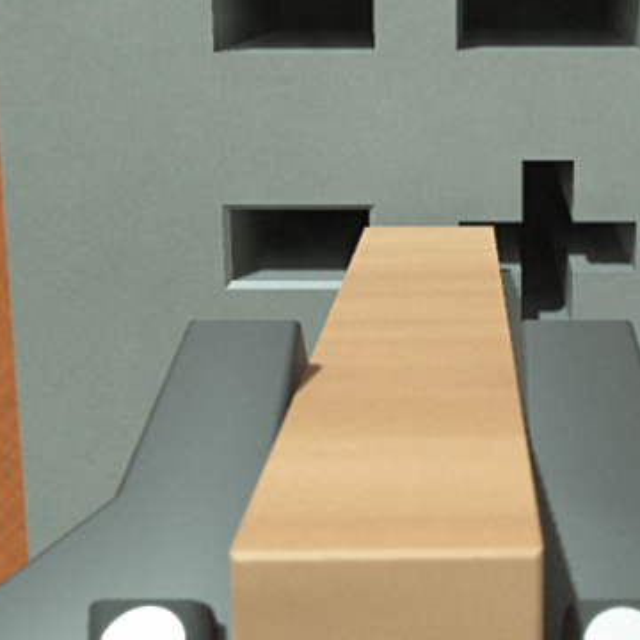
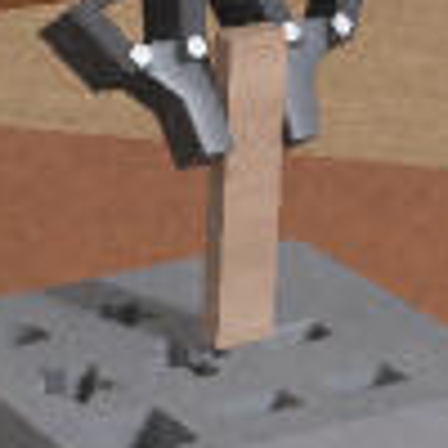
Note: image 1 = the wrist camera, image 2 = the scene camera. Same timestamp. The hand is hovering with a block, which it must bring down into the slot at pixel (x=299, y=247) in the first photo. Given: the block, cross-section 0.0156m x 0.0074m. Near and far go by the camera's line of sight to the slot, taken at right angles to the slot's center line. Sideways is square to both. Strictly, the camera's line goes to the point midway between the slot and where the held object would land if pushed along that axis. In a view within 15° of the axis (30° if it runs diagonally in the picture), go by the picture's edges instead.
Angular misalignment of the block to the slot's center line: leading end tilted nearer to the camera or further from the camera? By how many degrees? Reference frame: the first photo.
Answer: 3° further

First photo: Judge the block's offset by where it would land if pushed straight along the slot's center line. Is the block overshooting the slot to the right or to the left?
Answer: right

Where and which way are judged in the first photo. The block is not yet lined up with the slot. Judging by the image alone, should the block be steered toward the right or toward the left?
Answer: Toward the left

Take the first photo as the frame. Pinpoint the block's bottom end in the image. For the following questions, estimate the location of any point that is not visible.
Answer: (429, 255)

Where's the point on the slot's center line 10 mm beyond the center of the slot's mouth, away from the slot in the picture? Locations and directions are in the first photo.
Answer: (285, 269)

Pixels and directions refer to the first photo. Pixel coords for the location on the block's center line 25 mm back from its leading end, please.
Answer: (422, 313)

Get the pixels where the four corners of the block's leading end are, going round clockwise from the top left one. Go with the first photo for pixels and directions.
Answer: (365, 226), (492, 225), (492, 284), (366, 285)

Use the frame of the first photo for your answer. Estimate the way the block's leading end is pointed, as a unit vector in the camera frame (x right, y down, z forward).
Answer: [-0.02, -0.11, 0.99]

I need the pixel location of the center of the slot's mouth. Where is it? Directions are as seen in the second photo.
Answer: (293, 334)

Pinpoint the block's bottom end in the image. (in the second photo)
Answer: (236, 338)

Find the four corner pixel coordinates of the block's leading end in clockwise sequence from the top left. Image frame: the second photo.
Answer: (201, 338), (255, 325), (271, 337), (217, 351)

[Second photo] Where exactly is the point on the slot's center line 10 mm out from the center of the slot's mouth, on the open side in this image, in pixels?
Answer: (295, 296)

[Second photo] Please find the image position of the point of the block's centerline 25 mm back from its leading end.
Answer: (241, 244)

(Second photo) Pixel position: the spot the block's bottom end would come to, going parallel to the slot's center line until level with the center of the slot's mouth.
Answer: (236, 345)

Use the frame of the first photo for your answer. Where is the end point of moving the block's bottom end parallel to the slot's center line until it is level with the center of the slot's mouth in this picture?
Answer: (430, 251)

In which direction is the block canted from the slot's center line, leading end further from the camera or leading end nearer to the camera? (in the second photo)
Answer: Further

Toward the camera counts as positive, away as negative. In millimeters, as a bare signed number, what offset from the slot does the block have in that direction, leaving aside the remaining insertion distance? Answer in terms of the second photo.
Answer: 8.7

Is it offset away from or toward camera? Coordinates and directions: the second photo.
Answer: Toward
